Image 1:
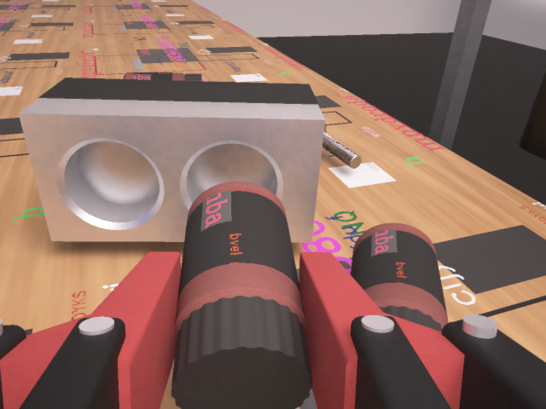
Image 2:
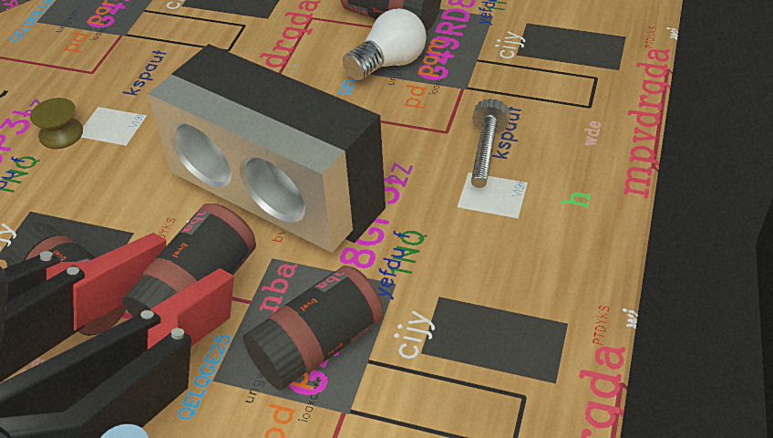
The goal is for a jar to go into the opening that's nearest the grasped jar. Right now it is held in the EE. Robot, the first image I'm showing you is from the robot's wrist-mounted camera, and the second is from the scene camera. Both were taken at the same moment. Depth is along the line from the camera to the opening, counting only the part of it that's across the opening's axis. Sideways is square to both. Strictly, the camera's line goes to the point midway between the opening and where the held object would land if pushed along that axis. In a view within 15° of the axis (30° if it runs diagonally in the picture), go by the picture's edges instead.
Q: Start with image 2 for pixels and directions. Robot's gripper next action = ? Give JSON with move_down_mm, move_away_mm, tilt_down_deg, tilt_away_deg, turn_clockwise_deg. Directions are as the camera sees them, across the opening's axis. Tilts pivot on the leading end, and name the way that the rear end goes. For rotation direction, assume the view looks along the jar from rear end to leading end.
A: {"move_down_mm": 1.9, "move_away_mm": 6.4, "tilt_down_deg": -4, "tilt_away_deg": -3, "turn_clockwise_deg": 0}
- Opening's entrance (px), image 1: (232, 188)
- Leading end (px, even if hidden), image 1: (237, 218)
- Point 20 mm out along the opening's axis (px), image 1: (230, 217)
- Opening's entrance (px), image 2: (271, 190)
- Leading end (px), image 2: (231, 224)
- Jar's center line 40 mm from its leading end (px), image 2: (172, 292)
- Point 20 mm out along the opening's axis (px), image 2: (243, 218)
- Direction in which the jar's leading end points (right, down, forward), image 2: [0.52, -0.70, 0.49]
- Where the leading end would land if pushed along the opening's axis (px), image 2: (273, 182)
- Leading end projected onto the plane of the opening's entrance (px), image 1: (238, 173)

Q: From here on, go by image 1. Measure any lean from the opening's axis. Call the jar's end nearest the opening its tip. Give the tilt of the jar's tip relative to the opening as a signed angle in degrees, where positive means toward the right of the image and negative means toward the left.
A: -2°

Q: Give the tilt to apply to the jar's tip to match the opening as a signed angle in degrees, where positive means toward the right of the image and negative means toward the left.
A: +2°
